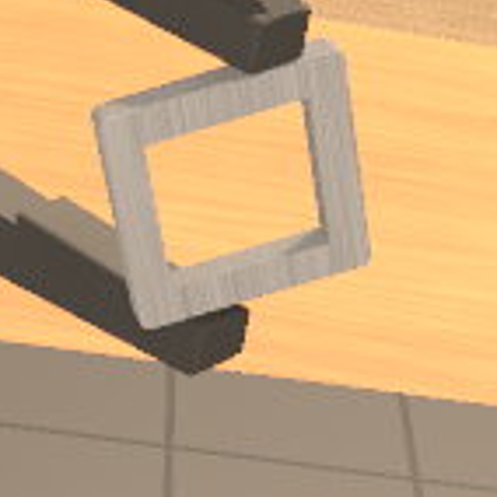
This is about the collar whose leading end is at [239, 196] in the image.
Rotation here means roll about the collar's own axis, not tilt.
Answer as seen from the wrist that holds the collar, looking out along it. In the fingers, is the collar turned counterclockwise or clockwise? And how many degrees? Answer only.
Clockwise, 18.3°
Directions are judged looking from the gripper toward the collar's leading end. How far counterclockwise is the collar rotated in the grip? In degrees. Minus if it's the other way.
-18.3
